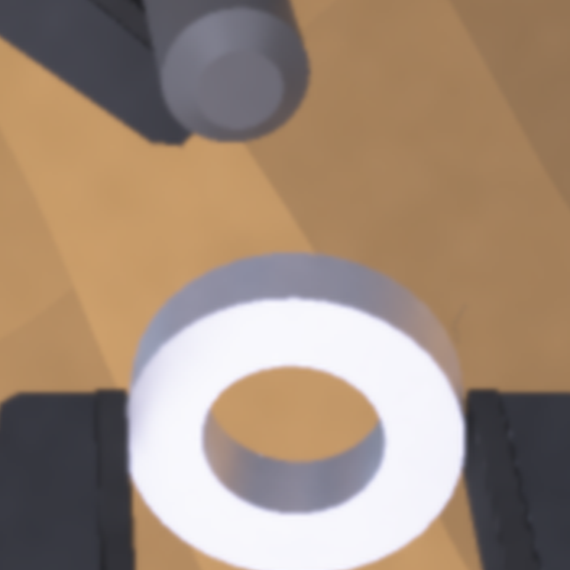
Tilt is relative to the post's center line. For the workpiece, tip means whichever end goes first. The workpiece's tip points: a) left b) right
b

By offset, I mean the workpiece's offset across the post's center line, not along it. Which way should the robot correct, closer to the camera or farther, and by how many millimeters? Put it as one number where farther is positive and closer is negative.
-4 mm

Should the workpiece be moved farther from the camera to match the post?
No

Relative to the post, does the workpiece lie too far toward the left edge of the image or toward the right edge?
It lies too far toward the left edge.

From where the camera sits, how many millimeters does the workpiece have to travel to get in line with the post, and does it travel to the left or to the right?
1 mm, to the right
